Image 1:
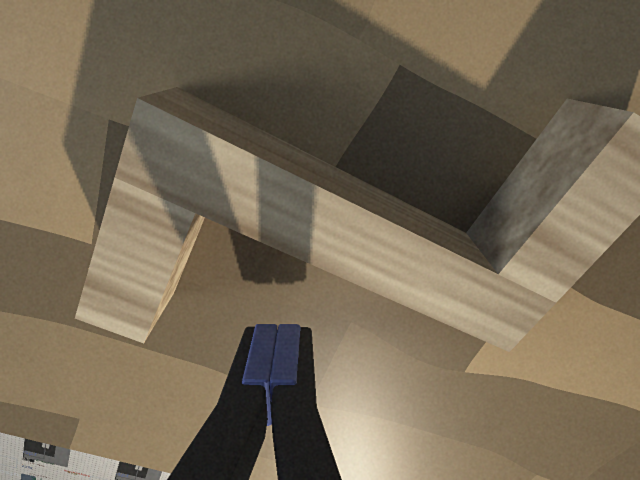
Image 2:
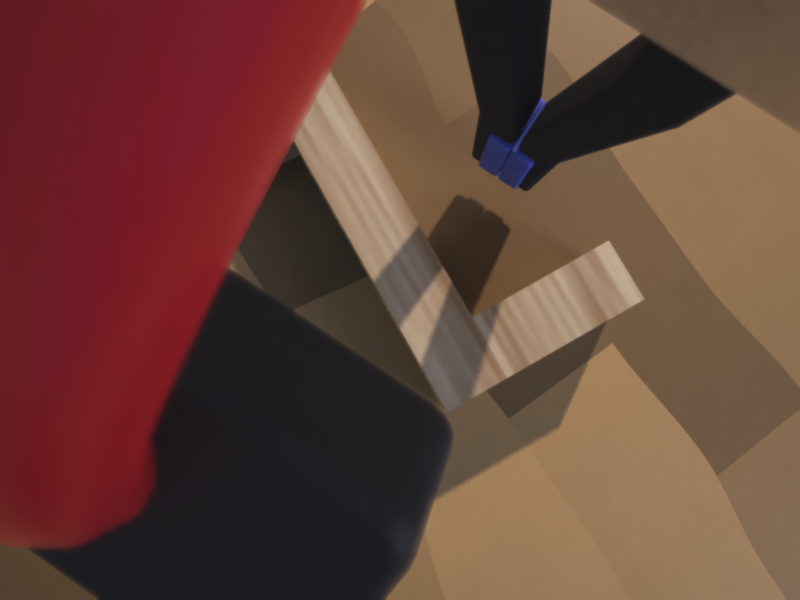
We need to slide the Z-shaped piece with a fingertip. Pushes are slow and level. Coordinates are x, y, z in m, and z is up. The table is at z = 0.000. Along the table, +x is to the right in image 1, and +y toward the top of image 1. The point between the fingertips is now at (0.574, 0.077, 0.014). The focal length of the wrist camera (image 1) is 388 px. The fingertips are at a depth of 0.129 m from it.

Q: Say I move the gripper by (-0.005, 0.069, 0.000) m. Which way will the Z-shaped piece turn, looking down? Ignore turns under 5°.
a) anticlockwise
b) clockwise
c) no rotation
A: b

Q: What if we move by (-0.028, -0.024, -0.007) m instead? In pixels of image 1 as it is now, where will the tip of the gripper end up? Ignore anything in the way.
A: (209, 380)

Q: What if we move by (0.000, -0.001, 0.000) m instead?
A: (279, 347)
